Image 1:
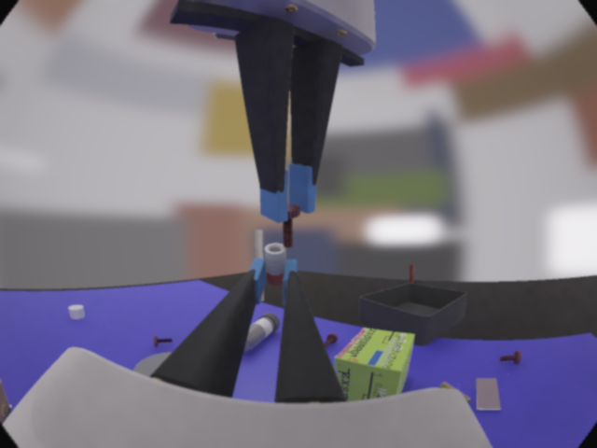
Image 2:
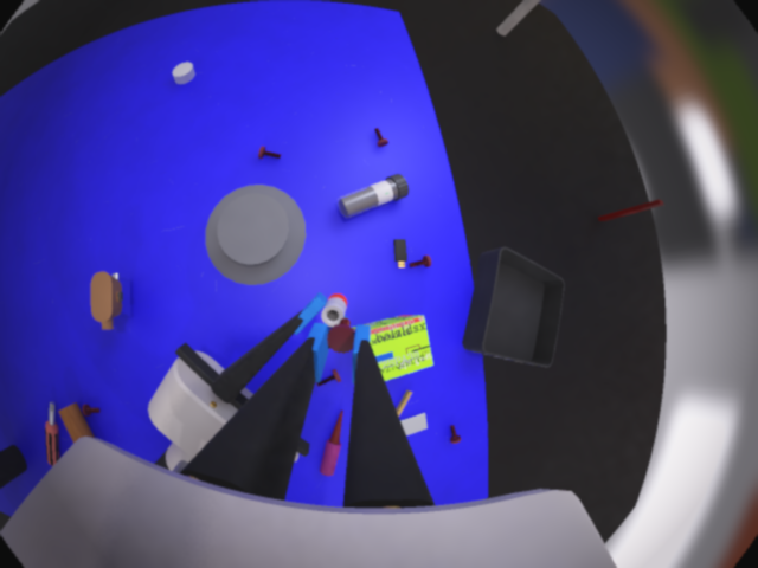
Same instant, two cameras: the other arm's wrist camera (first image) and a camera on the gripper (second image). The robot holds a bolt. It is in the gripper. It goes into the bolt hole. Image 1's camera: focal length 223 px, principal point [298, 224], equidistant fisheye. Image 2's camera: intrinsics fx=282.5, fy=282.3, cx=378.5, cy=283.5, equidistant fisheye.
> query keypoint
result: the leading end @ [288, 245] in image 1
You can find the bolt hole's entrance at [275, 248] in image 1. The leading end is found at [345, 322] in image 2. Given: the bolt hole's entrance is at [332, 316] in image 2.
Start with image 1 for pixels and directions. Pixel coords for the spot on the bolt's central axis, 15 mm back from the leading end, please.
[287, 222]

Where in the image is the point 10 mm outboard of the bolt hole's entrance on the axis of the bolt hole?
[274, 233]

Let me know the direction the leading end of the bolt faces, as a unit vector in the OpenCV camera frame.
[0.00, 0.93, 0.37]

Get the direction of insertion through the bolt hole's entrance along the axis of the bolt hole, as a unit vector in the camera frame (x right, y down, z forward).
[-0.02, 0.91, 0.40]

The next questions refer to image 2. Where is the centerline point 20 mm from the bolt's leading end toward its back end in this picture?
[342, 336]

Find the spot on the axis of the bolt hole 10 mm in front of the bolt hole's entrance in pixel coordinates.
[330, 323]

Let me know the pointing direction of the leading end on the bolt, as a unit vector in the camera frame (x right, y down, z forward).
[-0.03, -0.23, 0.97]

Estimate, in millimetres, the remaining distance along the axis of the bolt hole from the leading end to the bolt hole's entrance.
0.4 mm

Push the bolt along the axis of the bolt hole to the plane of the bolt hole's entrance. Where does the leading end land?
[345, 322]

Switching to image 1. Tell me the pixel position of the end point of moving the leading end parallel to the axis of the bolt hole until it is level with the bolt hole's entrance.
[288, 246]

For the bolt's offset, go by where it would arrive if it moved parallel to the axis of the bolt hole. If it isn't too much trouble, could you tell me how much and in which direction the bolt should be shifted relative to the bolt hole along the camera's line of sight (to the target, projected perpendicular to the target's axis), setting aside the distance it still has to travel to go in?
2.0 mm toward the camera

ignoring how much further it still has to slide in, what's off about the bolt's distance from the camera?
it's too far

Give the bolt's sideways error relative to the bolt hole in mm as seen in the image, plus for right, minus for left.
+7.6 mm

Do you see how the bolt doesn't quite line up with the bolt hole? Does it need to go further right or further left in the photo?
It needs to go further left.

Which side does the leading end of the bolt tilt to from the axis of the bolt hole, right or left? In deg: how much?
Right, 1.0 degrees
